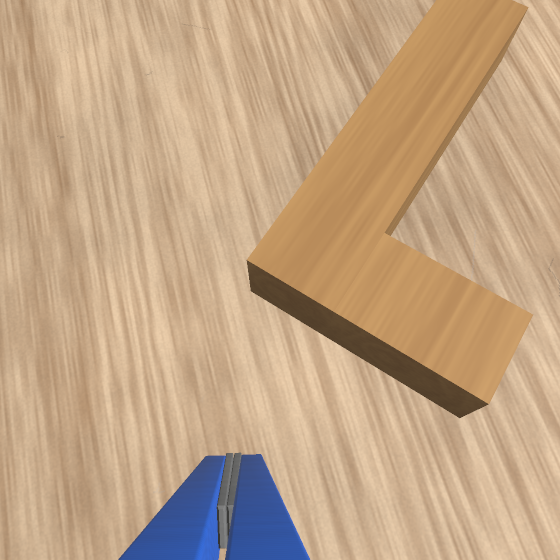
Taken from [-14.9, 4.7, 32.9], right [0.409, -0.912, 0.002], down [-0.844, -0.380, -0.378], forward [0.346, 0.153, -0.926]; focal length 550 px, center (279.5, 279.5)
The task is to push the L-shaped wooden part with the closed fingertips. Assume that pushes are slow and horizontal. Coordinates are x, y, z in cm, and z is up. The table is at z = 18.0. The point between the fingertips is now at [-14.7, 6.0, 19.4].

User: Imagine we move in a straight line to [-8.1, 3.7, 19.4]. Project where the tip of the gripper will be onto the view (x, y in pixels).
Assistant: [417, 268]

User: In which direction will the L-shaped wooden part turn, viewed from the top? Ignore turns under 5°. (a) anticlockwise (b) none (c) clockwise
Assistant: a

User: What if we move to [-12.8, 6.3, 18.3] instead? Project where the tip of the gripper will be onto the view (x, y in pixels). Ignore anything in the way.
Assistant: [257, 400]

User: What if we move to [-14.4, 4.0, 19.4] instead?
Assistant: [315, 496]

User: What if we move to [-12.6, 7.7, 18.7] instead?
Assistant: [211, 368]
